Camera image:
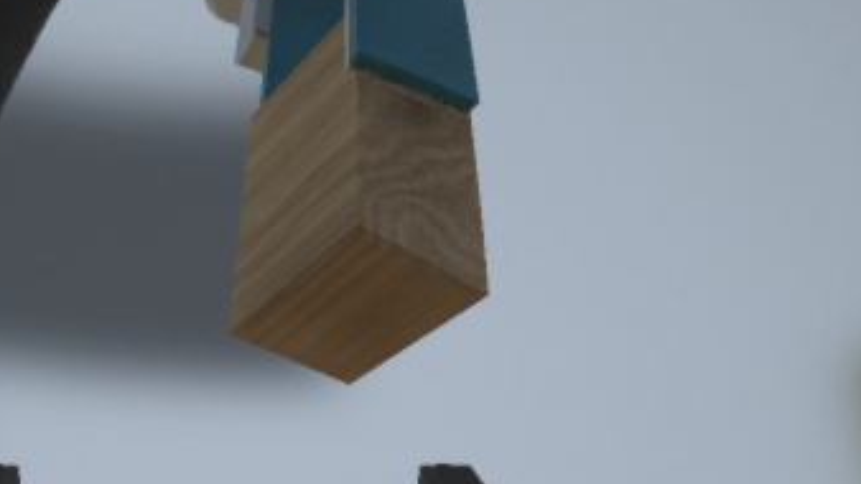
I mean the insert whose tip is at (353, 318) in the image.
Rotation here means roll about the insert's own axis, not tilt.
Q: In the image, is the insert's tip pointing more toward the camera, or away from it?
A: Toward
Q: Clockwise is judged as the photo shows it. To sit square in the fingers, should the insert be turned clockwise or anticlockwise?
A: Anticlockwise
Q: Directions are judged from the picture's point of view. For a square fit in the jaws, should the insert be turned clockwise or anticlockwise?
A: Anticlockwise
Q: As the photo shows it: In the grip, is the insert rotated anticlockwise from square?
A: No
